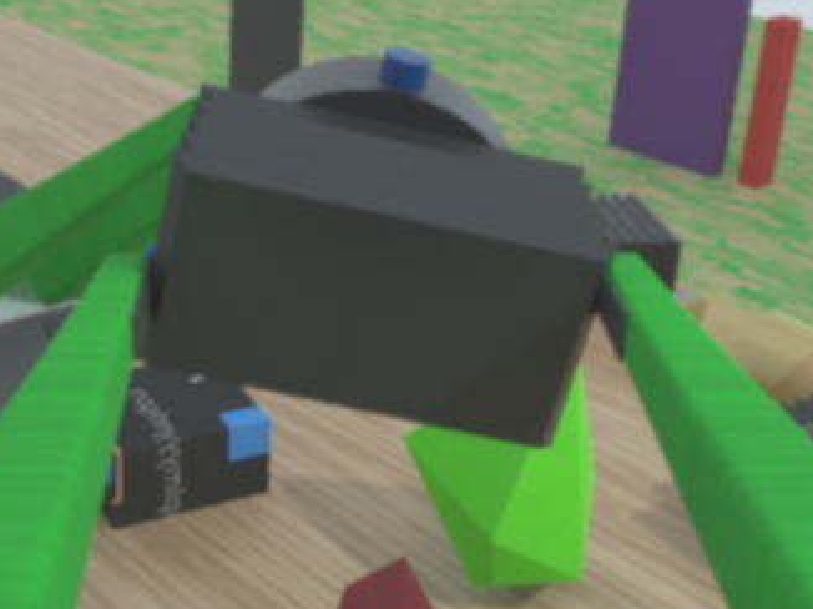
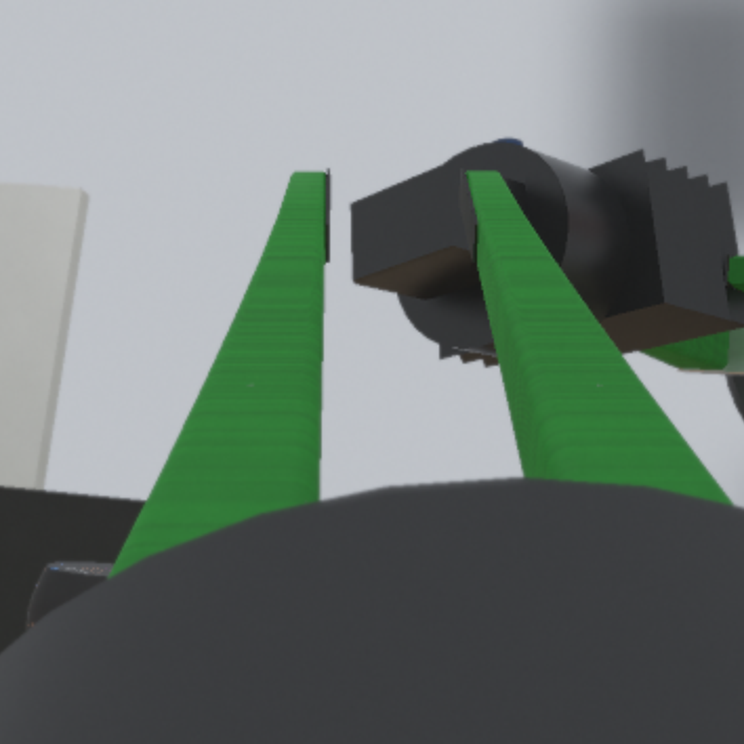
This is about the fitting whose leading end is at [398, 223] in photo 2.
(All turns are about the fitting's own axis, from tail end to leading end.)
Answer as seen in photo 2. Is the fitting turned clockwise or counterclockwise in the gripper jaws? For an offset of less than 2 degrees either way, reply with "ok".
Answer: counterclockwise
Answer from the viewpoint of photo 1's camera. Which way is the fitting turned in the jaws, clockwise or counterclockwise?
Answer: clockwise
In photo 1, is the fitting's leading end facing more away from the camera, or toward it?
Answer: away
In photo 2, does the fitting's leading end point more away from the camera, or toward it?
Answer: toward
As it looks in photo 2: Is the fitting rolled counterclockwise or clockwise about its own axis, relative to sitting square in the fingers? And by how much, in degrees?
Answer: counterclockwise, 12 degrees
